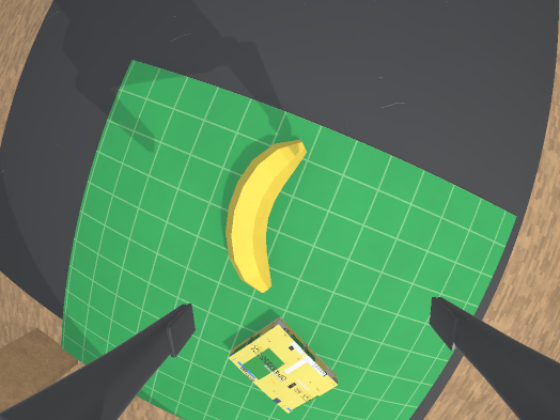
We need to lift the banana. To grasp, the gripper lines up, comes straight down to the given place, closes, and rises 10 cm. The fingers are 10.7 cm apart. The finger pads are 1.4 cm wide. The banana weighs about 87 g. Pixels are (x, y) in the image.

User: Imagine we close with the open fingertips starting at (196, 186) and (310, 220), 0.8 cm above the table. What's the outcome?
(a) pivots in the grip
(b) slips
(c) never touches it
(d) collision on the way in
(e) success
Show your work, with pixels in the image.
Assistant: Way in: clear.
The fingers overlap it by 2.3 cm from their tips.
Width at the pads: 3.6 cm
Once gripped, the pads press on it about 5° from head-on.
Weight: about 87 g
Center of mass: (256, 213), 0.6 cm horizontally from the middle of where it's gripped
The pads can hold that.
Answer: e
